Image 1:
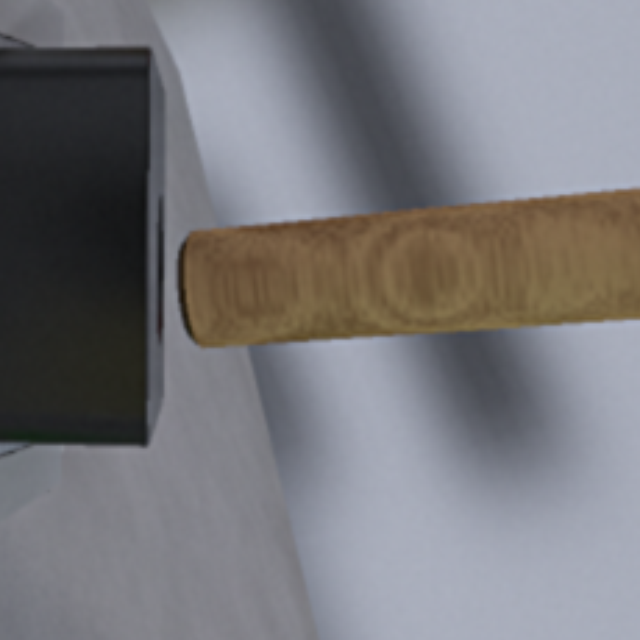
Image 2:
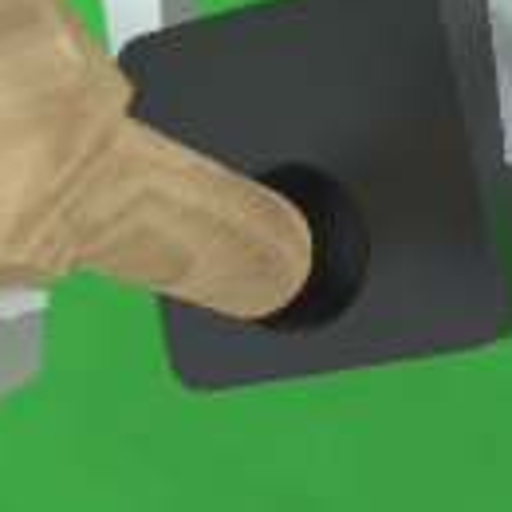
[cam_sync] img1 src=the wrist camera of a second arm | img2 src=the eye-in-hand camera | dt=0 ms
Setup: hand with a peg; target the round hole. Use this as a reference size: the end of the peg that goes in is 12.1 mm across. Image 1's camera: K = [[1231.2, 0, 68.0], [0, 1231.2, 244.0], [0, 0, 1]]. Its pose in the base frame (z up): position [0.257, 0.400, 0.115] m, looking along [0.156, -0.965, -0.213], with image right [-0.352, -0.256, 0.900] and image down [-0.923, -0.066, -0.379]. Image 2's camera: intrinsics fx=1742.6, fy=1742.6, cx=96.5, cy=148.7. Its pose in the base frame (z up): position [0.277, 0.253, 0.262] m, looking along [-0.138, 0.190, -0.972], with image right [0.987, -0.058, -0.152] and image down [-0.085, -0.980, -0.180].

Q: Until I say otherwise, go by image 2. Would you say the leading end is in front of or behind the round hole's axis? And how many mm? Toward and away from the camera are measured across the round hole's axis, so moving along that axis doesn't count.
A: 2 mm behind
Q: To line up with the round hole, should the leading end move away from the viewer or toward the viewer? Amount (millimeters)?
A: 2 mm toward
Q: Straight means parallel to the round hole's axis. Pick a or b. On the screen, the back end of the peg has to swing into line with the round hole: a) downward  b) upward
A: a
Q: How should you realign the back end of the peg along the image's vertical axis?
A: Tilt it down
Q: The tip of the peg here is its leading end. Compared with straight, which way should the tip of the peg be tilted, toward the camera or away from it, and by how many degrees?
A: Toward the camera, 5°
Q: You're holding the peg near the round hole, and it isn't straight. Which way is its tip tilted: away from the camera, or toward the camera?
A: away
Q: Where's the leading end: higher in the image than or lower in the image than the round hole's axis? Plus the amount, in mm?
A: 0 mm
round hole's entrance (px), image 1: x=160, y=268
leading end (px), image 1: x=188, y=290
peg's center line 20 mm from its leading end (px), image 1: x=387, y=274
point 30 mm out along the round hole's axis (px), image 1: x=460, y=271
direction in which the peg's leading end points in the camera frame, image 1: [-0.95, 0.09, 0.31]
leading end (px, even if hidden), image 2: x=255, y=254
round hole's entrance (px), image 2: x=288, y=247
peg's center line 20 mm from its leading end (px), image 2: x=169, y=219
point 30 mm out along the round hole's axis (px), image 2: x=137, y=268
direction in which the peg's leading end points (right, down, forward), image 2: [0.44, 0.20, 0.87]
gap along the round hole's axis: 3 mm
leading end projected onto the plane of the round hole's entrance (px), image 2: x=267, y=253
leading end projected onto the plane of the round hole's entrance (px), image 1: x=160, y=290
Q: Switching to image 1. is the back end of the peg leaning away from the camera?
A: no
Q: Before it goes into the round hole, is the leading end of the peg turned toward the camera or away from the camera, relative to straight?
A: away
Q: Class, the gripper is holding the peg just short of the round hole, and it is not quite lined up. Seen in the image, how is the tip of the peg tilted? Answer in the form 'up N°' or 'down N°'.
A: down 5°
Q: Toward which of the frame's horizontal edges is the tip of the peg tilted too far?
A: Toward the bottom edge
